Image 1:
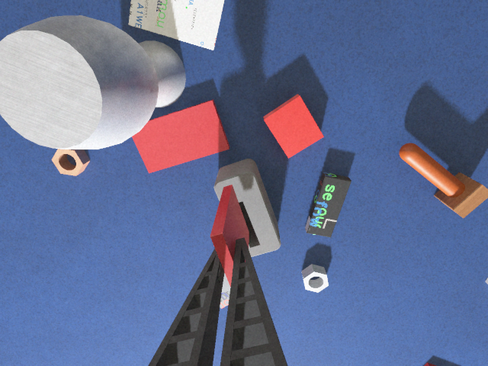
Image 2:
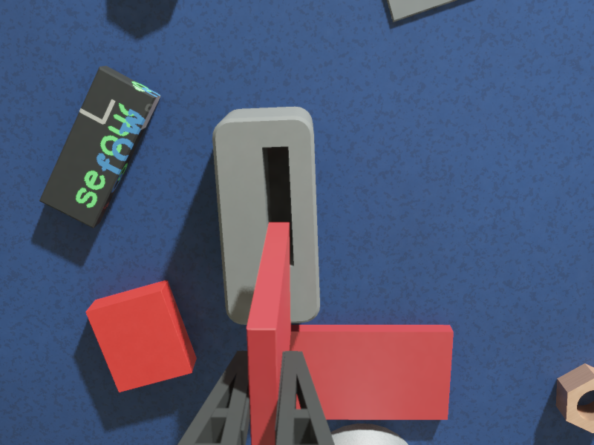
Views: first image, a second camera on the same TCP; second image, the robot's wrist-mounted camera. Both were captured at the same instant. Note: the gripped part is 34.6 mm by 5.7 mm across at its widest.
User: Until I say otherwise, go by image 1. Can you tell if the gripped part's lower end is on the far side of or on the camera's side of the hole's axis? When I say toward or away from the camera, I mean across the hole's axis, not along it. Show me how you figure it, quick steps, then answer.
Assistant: Image 1: tip at (236, 209), hole at (246, 225)
Image 2: tip at (280, 278), hole at (278, 208)
Let g be the gap along the axis, d the offset away from image 1's camera, and s the offset to the right in image 1
s ≈ -7.3 mm
In image 1 it looks -9.5 mm out along the axis: 0.51 g + 0.86 d + 0.03 s = -9.5
In image 2 it looks 20.0 mm out along the axis: 0.25 g - 0.95 d - 0.21 s = 20.0
Solving: g = 10.1 mm, d = -16.8 mm
=> camera's side
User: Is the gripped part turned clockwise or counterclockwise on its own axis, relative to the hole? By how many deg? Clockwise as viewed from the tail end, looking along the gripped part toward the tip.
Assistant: 2° clockwise
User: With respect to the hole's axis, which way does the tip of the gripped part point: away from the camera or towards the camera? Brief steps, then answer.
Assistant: Tip at (236, 209)
50 mm back along its center line: (231, 253)
If it were straight, that would be at (231, 258)
The difference has a component of 5.4 px towards the camera
At about 1.72 px/mm, that's 5.4 / 1.72 = 3.1 mm
Its tail end leans asin(3.1 / 50) = 4° that way, so its tip points away from the camera
=> away
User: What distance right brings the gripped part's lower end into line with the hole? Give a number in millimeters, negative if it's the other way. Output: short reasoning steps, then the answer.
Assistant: Tip at (236, 209), hole at (246, 225)
Gap along the axis ≈ 10.1 mm
Pushed straight in, it lands at (237, 202)
Its miss has a component of 10.7 px left
Scale that way ≈ 1.47 px/mm
Offset = 10.7 / 1.47 = 7.3 mm
=> 7.3
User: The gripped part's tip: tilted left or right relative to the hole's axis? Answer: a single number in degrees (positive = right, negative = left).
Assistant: 0
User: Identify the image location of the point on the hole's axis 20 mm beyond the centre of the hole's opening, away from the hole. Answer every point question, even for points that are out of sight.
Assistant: (245, 241)
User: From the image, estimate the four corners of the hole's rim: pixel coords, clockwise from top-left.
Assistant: (232, 204), (242, 201), (260, 244), (250, 247)
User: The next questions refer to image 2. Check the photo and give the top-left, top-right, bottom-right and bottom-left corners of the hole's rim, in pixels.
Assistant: (262, 147), (288, 146), (294, 266), (268, 267)
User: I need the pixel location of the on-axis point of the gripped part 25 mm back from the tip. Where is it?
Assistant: (274, 319)
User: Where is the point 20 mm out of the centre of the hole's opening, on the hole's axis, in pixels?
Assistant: (275, 227)
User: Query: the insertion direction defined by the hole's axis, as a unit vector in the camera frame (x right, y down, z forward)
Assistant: [0.01, -0.27, 0.96]
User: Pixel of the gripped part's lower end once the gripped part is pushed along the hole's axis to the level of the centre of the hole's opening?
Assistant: (281, 267)
